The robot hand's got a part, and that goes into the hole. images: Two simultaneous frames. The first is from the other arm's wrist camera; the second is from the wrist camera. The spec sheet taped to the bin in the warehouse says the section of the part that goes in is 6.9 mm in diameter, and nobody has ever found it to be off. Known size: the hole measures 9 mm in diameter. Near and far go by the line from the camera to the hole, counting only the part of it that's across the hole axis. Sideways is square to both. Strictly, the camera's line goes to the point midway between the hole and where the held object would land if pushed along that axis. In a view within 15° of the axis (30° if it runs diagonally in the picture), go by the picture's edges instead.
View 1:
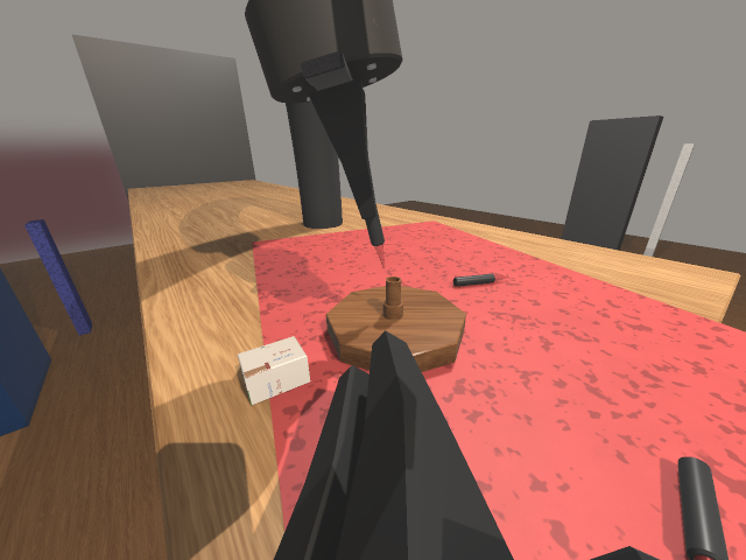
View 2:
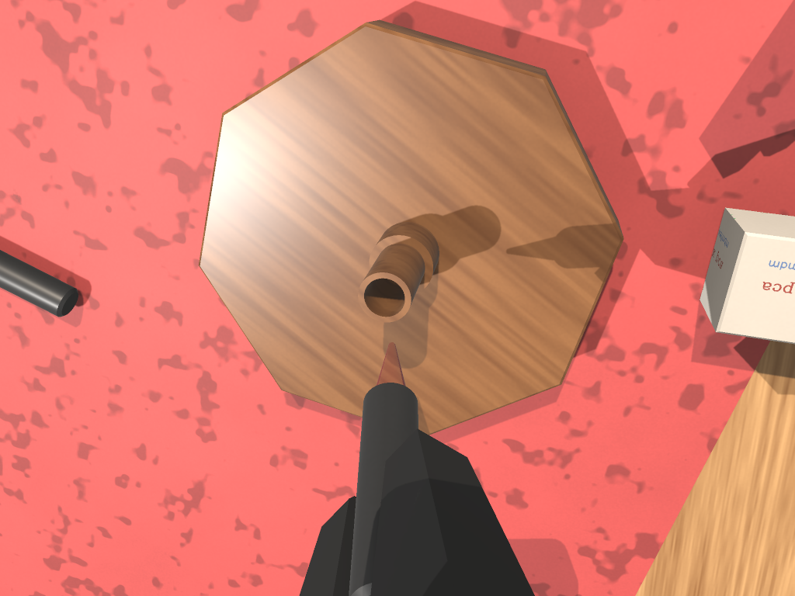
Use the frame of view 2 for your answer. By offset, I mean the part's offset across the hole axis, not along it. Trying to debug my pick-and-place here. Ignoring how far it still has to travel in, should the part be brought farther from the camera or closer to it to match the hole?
Closer

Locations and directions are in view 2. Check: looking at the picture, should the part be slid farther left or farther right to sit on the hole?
Farther left

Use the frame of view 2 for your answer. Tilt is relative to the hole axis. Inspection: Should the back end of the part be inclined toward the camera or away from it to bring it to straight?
The back end should be inclined 2.9° toward the camera.

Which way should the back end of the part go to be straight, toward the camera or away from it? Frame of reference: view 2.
Toward the camera, by 2.9°.

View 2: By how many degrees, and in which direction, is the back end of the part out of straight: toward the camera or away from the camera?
2.9°, away from the camera

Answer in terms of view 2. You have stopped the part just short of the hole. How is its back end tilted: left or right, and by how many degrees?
Right, 12.4°

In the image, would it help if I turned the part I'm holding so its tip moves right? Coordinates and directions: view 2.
Yes

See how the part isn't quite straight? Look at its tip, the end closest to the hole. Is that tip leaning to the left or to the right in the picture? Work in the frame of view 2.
Left
